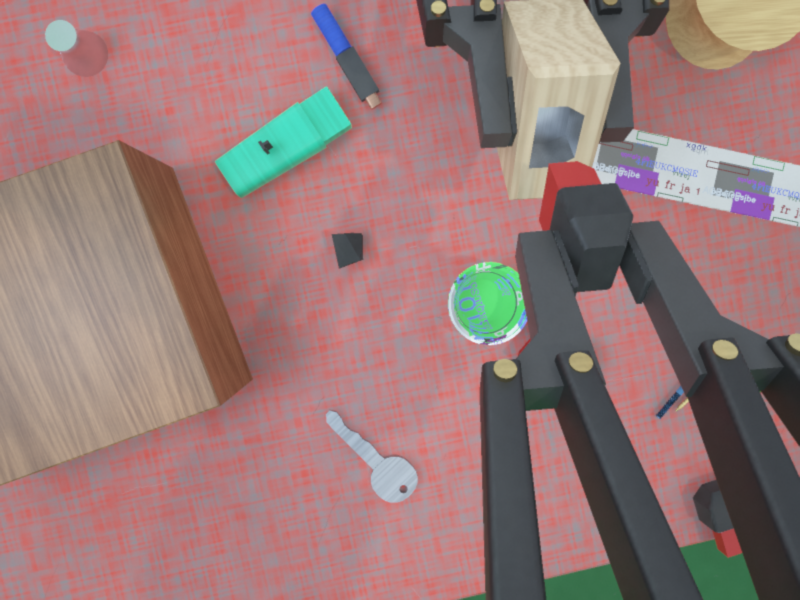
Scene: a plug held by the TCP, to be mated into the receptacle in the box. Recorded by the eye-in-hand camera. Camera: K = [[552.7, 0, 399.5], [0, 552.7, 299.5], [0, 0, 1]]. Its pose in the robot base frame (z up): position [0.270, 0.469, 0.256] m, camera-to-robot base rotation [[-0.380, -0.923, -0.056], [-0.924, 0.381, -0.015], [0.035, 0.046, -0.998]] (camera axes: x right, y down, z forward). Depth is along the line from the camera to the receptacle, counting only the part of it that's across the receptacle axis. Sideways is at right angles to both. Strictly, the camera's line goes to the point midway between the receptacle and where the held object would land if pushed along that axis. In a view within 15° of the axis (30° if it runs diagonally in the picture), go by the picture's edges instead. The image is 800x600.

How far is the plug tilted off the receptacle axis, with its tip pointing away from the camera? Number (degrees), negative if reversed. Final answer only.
-1
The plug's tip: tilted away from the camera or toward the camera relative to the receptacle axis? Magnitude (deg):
1 degree toward
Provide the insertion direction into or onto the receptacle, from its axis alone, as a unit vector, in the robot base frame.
[0.67, -0.28, -0.69]
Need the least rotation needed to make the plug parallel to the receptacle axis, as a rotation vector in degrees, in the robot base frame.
[-1, 1, -2]
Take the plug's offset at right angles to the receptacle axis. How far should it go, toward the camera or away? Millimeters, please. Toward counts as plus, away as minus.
+3.8 mm
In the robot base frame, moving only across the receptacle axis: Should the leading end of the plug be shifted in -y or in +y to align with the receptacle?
-y
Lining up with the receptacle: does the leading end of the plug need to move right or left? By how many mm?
2.3 mm right
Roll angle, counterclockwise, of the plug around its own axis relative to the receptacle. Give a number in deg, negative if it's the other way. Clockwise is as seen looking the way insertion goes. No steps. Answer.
1
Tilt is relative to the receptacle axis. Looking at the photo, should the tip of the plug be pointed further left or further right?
It should be pointed further right.
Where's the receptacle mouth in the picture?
x=556, y=138
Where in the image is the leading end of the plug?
x=566, y=190
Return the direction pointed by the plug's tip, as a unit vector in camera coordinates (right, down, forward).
[-0.06, -0.76, 0.64]
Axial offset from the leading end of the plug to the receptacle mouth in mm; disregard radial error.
18.8 mm
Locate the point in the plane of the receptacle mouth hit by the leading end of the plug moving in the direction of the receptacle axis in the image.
x=552, y=151
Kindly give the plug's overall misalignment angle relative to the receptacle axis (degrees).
2
